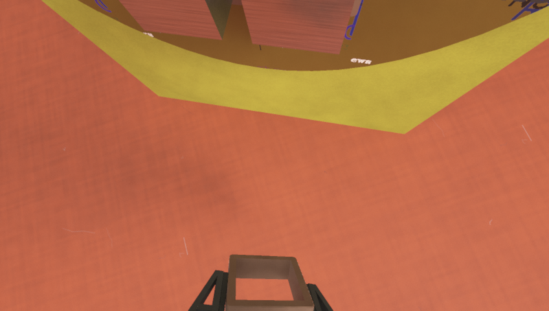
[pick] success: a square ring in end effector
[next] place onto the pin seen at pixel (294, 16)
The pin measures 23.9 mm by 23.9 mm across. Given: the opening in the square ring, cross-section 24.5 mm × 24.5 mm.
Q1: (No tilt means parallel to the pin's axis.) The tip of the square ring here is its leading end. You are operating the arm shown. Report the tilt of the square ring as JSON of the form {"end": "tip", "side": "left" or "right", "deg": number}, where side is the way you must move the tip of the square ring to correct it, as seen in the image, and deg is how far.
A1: {"end": "tip", "side": "right", "deg": 3}
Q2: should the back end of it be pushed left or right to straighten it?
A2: left
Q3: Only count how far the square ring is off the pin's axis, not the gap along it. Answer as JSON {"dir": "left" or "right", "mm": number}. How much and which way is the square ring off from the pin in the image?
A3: {"dir": "right", "mm": 6}
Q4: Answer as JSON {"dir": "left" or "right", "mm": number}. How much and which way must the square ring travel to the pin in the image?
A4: {"dir": "left", "mm": 6}
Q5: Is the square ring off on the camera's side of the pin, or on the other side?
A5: the other side
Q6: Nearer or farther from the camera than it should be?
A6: farther
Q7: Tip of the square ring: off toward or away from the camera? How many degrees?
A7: Toward, 20°
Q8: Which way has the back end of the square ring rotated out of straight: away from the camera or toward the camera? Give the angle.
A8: Away from the camera, 20°
